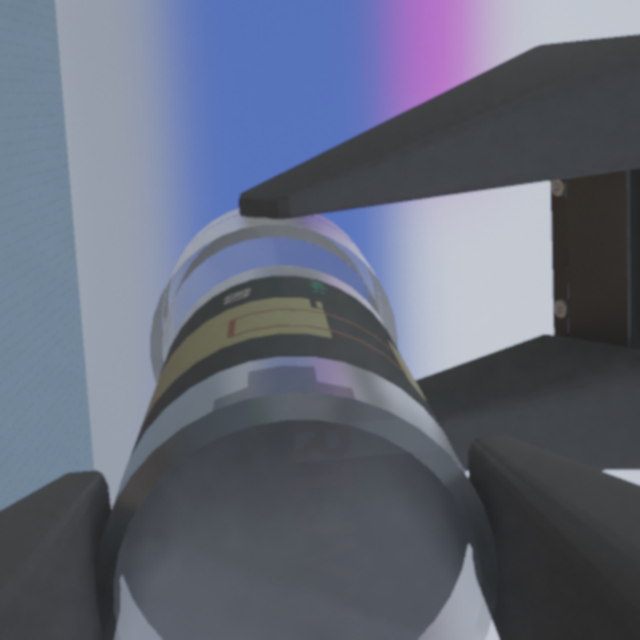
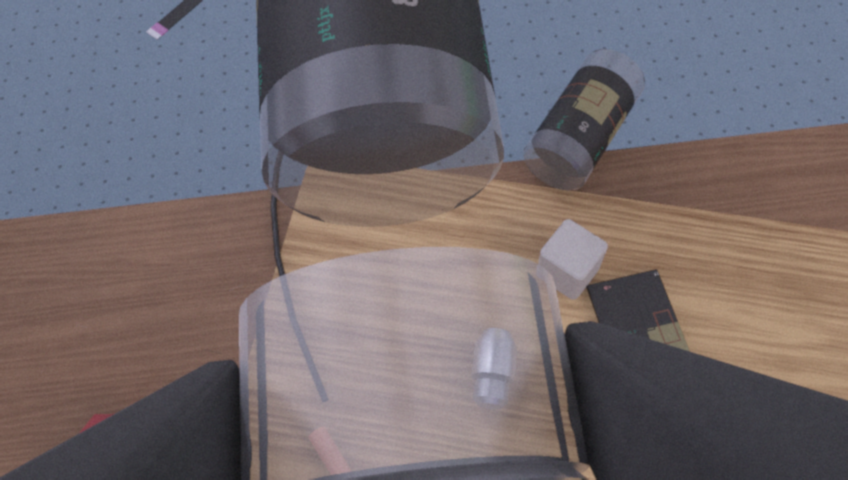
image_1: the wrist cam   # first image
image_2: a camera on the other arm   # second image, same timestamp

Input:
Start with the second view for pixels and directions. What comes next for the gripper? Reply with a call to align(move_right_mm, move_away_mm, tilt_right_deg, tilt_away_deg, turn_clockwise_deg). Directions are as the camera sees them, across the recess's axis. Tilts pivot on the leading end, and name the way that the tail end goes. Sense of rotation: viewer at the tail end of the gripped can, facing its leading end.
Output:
align(0.1, 1.0, 0, 0, 0)
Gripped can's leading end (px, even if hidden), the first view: (281, 377)
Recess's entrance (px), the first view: (274, 348)
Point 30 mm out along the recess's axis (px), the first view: (277, 391)
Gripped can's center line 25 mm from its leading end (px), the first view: (285, 422)
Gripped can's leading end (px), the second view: (385, 181)
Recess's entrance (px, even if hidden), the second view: (399, 309)
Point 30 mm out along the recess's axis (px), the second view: (381, 137)
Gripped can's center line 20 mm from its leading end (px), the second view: (375, 77)
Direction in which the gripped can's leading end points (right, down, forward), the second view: [0.11, 0.91, -0.39]
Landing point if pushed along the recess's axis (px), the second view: (398, 307)
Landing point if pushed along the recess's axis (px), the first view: (279, 347)
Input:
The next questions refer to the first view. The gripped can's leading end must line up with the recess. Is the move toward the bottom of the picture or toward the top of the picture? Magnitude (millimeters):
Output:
0 mm
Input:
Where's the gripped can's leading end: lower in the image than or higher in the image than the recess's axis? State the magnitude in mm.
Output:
0 mm
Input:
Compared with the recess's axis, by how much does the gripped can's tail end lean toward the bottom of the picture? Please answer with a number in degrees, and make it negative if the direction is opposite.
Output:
0
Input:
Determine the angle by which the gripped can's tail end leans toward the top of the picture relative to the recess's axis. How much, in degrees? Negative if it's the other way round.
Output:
0
